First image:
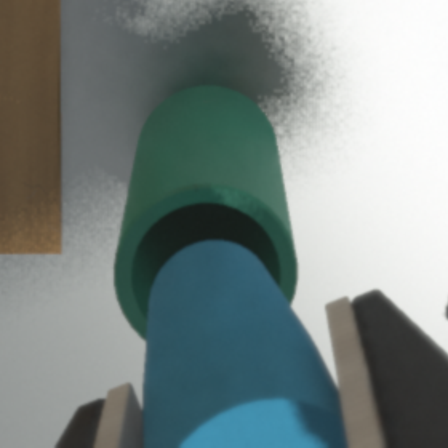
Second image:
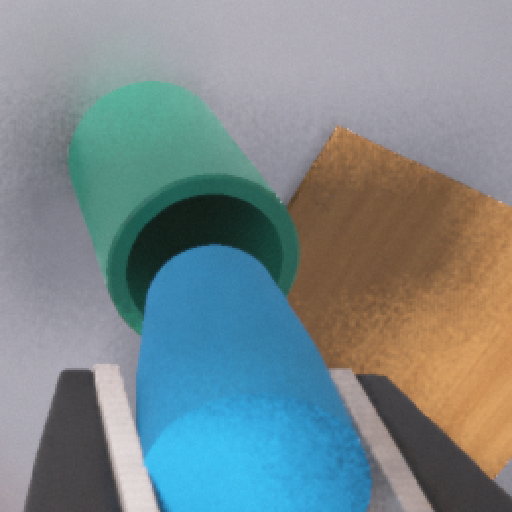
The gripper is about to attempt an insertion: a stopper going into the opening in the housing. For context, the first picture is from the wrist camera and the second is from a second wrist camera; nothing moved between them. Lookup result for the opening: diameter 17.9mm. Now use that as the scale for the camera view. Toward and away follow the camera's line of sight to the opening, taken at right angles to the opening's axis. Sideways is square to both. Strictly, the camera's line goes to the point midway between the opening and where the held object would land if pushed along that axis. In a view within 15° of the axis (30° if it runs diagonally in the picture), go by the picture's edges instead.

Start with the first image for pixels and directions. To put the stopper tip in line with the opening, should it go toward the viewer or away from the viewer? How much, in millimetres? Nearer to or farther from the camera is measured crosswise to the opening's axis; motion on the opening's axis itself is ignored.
away, 1.1 mm
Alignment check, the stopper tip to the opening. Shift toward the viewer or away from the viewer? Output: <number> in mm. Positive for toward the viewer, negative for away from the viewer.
-1.1
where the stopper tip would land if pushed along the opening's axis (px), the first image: (211, 266)
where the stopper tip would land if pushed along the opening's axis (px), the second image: (194, 273)
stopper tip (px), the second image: (210, 304)
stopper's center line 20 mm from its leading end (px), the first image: (238, 405)
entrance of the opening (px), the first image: (206, 275)
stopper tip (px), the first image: (211, 302)
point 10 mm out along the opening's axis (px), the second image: (225, 306)
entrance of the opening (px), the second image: (204, 267)
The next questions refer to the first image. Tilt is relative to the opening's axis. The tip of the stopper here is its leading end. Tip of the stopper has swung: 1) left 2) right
1
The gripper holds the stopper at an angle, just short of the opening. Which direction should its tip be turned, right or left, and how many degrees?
Right, 7 degrees
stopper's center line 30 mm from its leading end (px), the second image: (245, 457)
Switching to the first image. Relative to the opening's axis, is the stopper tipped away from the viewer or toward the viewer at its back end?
toward
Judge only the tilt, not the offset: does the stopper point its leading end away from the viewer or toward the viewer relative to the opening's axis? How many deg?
away, 2 deg
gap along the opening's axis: 8.1 mm
